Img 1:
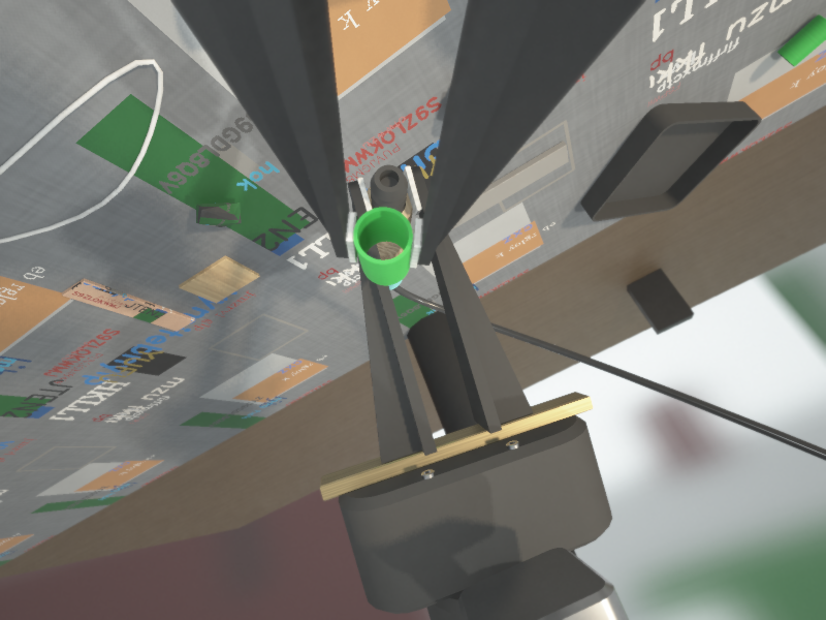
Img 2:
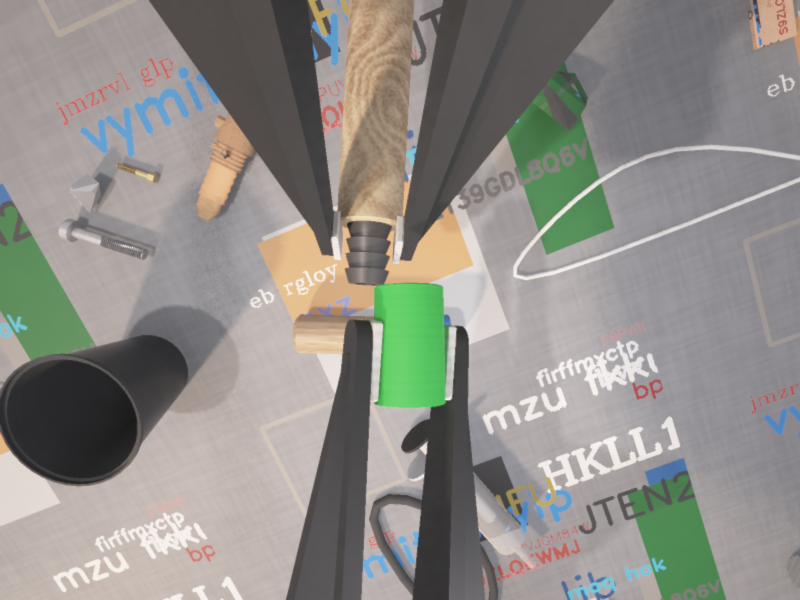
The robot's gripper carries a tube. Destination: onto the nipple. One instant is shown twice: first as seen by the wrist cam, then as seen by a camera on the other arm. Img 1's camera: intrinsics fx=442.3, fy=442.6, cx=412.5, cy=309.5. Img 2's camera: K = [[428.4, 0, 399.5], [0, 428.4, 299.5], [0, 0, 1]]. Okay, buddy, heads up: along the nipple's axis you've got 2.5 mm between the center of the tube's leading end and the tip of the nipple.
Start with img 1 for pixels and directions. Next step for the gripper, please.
Swing the tube's back end 2 deg right and 4 deg farther from the camera, pivoting on its leading end. Move the tube 34 mm farther from the camera. Then slide it straight on.

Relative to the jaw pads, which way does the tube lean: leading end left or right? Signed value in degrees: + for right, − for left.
2
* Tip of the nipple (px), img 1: (389, 178)
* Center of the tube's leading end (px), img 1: (385, 261)
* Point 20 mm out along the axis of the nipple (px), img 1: (390, 146)
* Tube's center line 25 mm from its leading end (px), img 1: (383, 238)
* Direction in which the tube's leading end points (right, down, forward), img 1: [-0.03, 0.17, 0.99]
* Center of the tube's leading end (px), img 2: (408, 287)
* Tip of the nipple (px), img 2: (366, 284)
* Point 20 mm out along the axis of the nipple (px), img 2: (362, 347)
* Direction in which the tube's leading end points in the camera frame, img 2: [-0.01, -1.00, 0.09]
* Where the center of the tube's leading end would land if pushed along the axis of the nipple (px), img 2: (409, 276)
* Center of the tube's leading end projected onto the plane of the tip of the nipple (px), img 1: (385, 264)

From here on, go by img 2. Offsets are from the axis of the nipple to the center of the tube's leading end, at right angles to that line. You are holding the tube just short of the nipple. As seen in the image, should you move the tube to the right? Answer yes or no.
No

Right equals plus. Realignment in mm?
-12 mm

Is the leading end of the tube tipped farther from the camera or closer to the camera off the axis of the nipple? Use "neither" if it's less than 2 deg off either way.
Farther

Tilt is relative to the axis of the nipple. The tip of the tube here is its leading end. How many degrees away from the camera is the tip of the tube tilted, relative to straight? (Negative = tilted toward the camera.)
3°

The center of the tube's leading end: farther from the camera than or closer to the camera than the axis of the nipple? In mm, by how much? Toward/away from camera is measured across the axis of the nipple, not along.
Closer, 32 mm

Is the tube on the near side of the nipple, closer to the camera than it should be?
Yes
